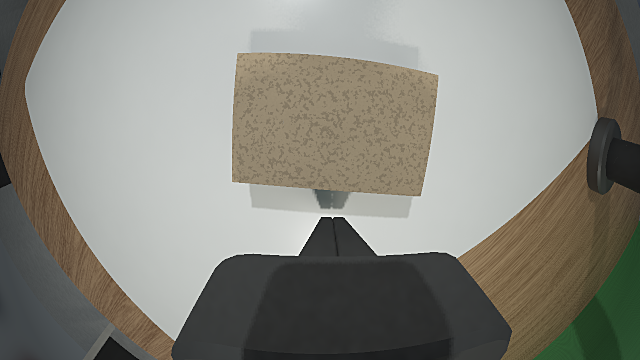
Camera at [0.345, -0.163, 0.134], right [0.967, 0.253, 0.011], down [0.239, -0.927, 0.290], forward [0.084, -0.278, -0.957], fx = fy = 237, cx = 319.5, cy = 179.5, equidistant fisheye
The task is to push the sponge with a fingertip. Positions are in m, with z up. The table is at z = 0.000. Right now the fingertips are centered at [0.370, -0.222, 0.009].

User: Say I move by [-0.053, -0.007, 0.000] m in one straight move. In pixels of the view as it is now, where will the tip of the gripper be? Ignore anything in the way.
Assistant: [243, 209]

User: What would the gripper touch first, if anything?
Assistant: Nothing
